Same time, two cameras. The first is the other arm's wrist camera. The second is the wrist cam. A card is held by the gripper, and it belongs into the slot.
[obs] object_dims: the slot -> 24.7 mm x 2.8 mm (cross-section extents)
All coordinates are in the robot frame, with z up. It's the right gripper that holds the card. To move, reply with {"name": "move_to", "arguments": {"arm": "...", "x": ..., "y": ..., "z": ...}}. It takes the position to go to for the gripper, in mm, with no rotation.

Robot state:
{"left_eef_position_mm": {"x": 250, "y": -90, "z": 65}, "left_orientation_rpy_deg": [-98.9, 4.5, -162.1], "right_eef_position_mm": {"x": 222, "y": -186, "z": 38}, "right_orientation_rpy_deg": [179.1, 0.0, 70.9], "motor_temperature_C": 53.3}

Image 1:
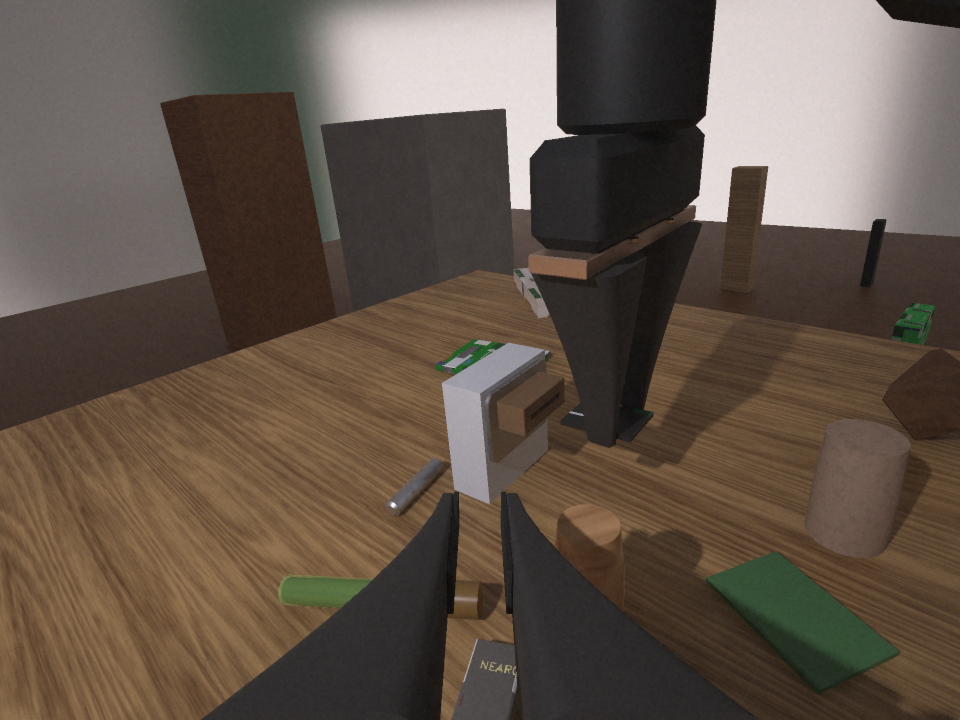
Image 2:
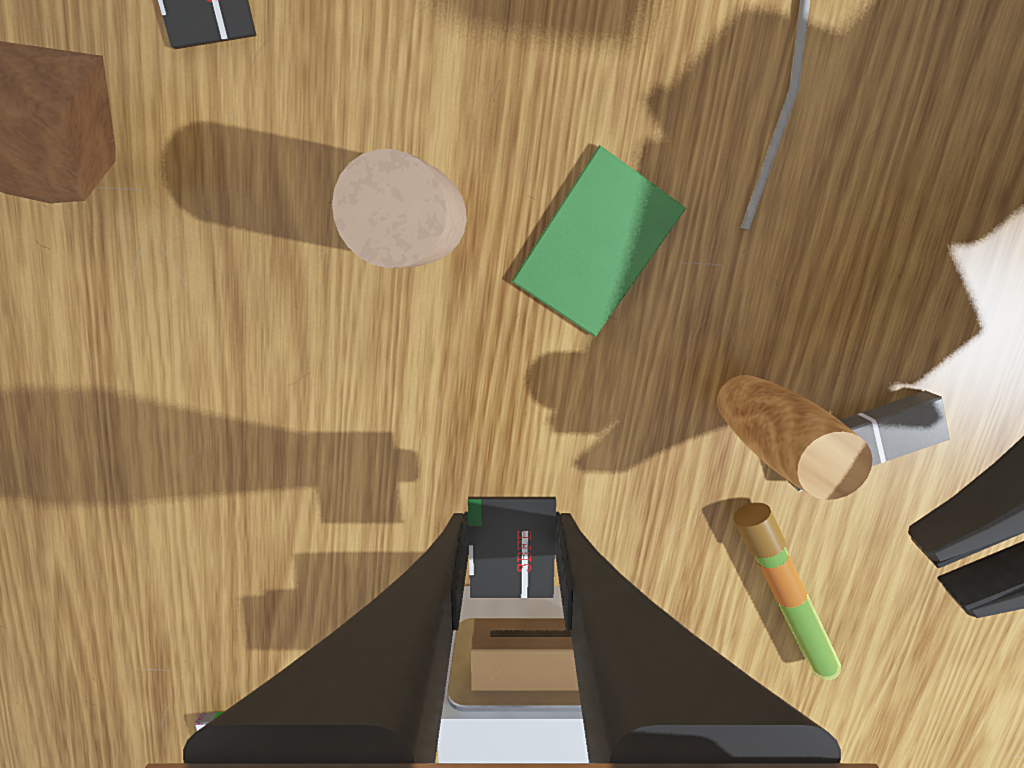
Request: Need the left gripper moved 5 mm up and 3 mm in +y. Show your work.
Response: Now at {"x": 250, "y": -90, "z": 65}
Move by {"x": 0, "y": 3, "z": 5}
x: 250 + 0 = 250
y: -90 + 3 = -87
z: 65 + 5 = 70
Answer: {"name": "move_to", "arguments": {"arm": "left", "x": 250, "y": -87, "z": 70}}
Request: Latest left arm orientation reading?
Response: [-98.9, 4.5, -162.1]
